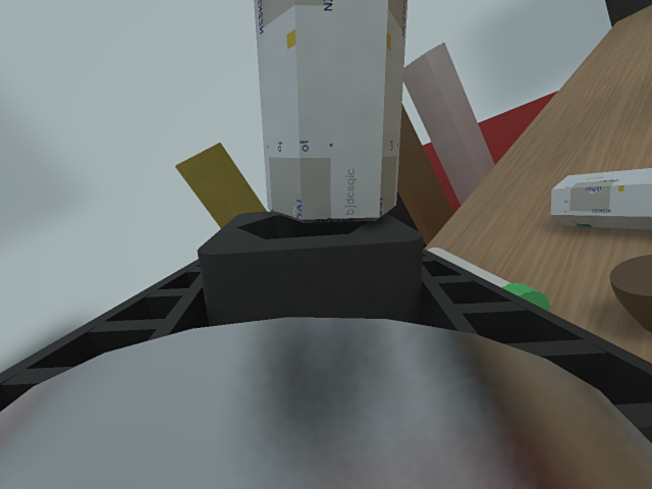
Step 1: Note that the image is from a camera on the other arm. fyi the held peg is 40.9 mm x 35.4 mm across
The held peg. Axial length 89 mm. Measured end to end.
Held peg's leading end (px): [333, 210]
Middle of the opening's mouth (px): [305, 223]
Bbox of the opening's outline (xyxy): [239, 212, 370, 238]
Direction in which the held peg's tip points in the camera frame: [0.01, 0.96, 0.29]
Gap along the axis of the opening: 3 mm
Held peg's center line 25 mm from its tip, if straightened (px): [329, 126]
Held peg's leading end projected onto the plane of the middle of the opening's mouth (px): [333, 219]
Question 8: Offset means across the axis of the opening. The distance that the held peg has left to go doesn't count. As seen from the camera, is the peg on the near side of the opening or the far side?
far
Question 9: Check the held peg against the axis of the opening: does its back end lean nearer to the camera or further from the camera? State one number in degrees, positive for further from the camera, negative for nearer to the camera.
-2
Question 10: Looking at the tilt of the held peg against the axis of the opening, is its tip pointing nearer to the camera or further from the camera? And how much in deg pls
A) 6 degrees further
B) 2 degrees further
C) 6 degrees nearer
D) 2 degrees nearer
B
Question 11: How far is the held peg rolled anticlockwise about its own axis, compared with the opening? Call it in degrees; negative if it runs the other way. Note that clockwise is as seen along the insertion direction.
0
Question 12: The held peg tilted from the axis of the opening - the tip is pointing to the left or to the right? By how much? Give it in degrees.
2 degrees left
